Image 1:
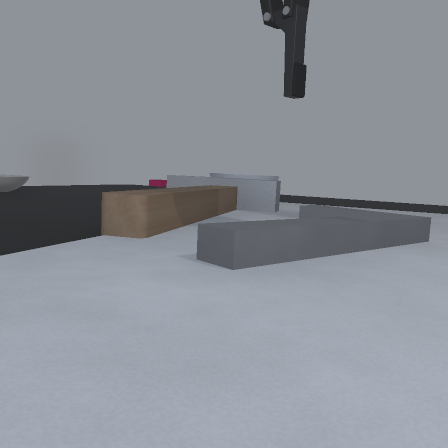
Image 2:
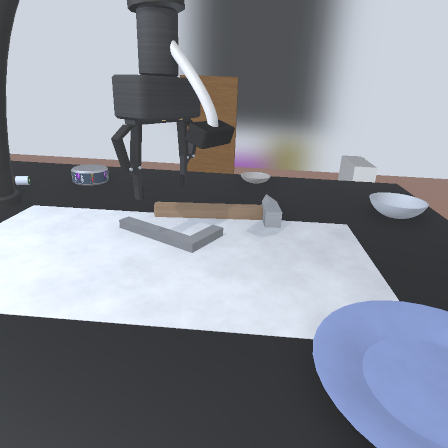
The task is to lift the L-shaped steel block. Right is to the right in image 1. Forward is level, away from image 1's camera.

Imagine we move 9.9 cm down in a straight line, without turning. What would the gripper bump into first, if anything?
The table
